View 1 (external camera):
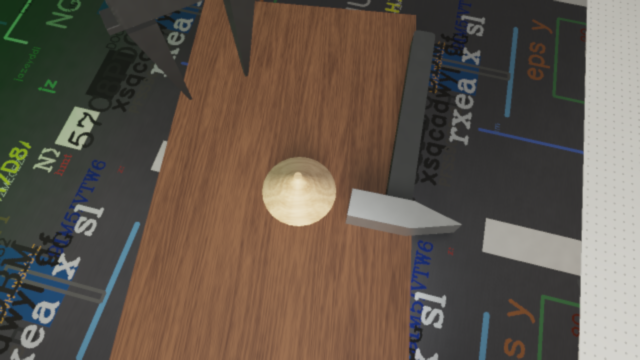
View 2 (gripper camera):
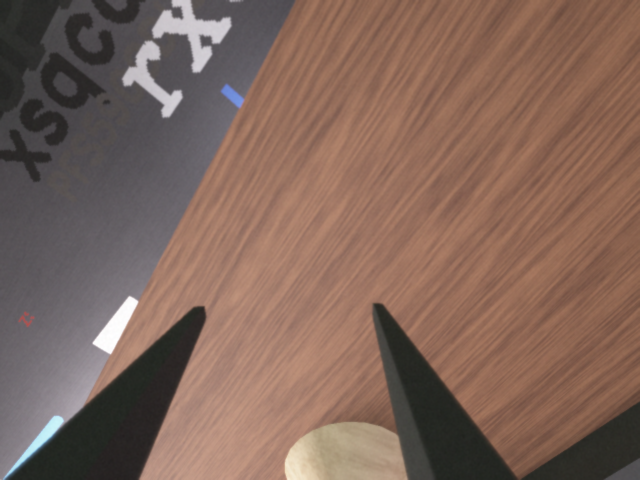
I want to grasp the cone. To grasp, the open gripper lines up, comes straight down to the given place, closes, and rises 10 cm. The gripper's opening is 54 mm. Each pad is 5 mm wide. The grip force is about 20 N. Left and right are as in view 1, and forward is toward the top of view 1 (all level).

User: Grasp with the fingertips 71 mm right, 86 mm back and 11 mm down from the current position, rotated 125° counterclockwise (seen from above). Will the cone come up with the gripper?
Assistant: No
